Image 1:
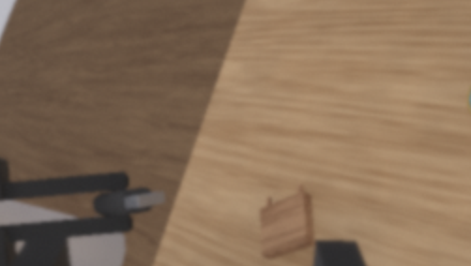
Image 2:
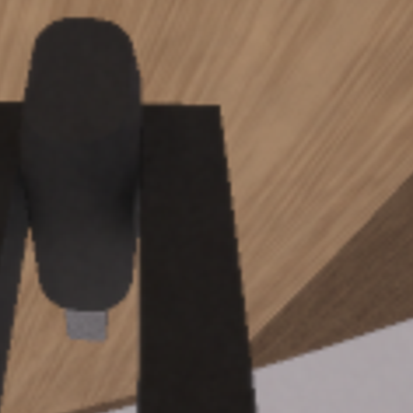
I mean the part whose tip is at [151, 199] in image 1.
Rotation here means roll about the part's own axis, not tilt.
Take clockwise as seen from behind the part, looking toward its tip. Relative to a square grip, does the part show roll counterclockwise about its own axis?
No
